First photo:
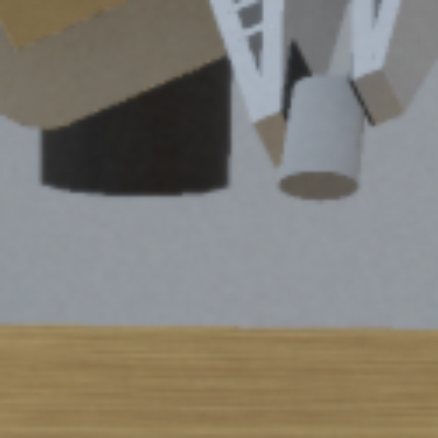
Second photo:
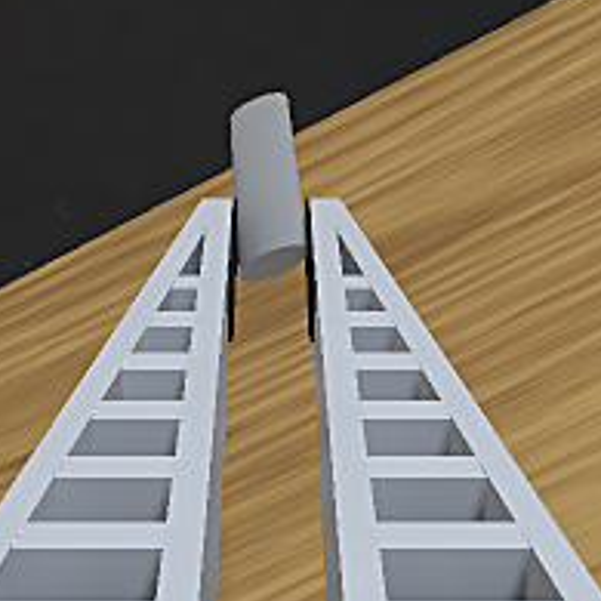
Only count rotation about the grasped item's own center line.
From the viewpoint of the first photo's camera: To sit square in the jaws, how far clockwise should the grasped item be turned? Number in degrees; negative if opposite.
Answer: -26
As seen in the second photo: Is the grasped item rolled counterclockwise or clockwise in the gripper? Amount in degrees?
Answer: 26 deg counterclockwise
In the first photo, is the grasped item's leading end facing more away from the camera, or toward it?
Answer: toward
